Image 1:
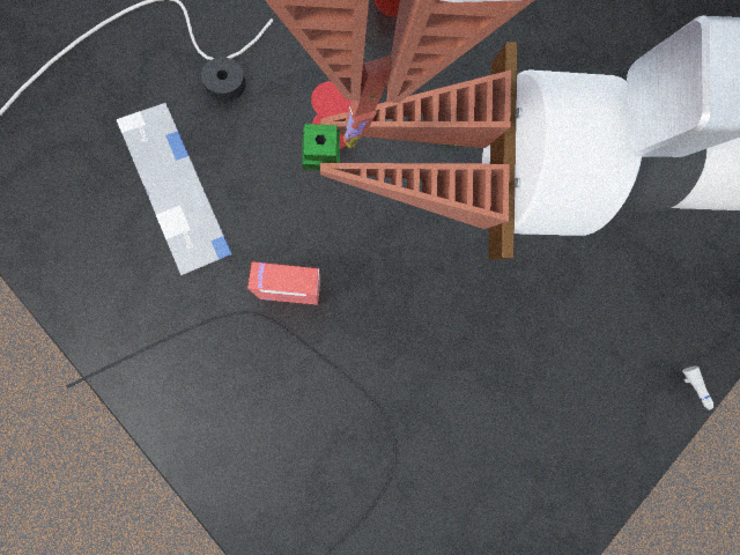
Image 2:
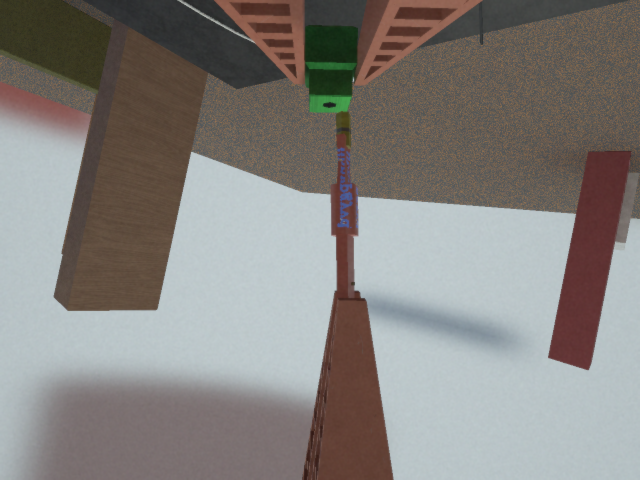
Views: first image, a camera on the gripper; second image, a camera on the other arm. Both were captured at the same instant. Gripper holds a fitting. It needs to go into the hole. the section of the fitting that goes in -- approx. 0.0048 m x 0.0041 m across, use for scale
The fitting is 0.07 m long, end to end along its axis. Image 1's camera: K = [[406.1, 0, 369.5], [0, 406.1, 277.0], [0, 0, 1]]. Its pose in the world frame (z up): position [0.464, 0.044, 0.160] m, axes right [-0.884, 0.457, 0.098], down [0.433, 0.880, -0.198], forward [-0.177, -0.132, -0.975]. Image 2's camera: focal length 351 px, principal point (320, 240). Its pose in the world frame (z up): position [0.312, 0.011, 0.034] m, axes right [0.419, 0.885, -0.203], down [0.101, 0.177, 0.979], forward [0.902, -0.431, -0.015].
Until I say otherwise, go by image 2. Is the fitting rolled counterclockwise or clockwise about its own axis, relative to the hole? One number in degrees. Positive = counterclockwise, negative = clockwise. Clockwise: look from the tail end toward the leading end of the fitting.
21
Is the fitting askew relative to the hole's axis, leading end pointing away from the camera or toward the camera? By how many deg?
Away, 4°
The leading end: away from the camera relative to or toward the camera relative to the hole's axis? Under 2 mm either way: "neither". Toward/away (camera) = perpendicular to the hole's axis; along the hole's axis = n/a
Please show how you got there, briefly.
Image 2: leading end at (343, 114), hole at (329, 105)
Image 1: leading end at (350, 143), hole at (320, 139)
Let g be the gap along the axis, d the offset away from image 2's camera, and s the offset to the right in image 2
s ≈ 4.7 mm
In image 2 it looks 2.7 mm out along the axis: 0.93 g + 0.36 d - 0.01 s = 2.7
In image 1 it looks 13.2 mm across the axis (right is positive): -1.0 d - 0.03 s = 13.2
Solving: g = 8.1 mm, d = -13.3 mm
Final answer: Toward
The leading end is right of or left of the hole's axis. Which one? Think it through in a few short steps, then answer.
Leading end at (343, 114), hole at (329, 105)
Gap along the axis ≈ 8.1 mm
Pushed straight in, it lands at (343, 88)
Its miss has a component of 13.9 px right
Scale that way ≈ 2.94 px/mm
Offset = 13.9 / 2.94 = 4.7 mm
Final answer: Right
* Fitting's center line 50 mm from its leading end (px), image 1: (367, 96)
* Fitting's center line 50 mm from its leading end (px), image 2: (345, 270)
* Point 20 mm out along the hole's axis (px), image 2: (329, 160)
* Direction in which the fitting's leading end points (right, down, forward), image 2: [-0.01, -1.00, 0.08]
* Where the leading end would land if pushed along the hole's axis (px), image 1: (349, 148)
